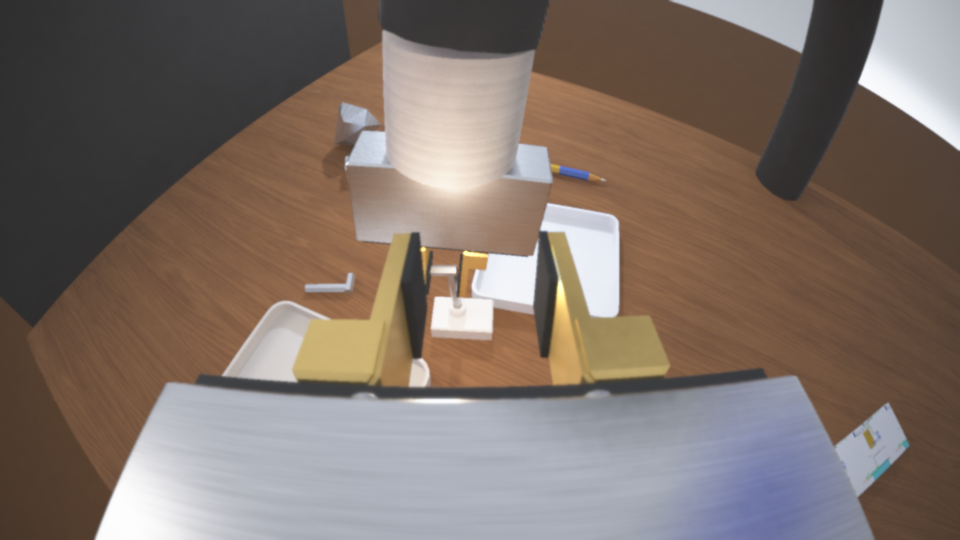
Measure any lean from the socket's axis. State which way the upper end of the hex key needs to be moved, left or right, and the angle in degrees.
Right, 5 degrees
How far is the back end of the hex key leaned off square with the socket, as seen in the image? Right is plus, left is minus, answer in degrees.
-5°
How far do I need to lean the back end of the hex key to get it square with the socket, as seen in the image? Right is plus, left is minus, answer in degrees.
5°
